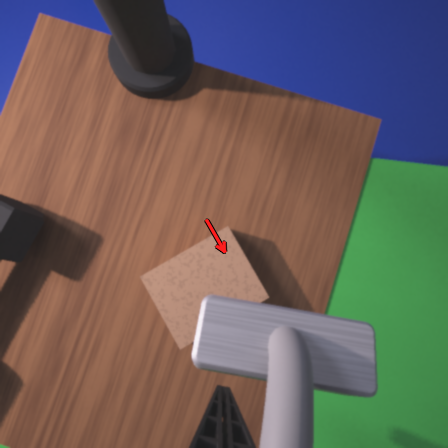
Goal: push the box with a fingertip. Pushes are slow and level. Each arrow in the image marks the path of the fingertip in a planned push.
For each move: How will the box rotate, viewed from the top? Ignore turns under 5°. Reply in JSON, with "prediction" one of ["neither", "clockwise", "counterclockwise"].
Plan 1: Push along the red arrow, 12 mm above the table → {"prediction": "clockwise"}
